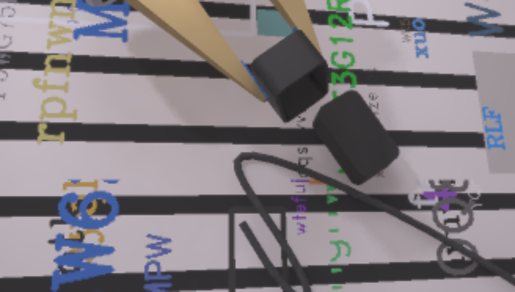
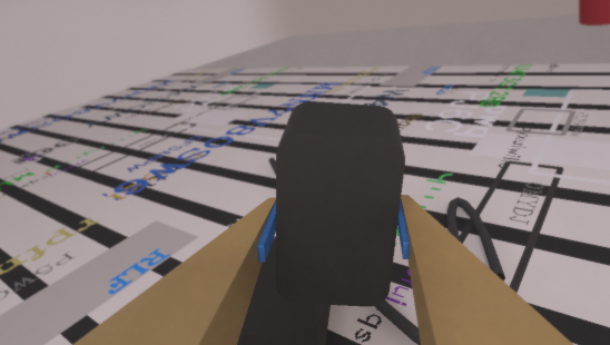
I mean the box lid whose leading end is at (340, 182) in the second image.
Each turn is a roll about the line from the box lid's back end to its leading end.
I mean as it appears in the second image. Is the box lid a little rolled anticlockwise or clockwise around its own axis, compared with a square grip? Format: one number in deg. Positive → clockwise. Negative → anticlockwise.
5
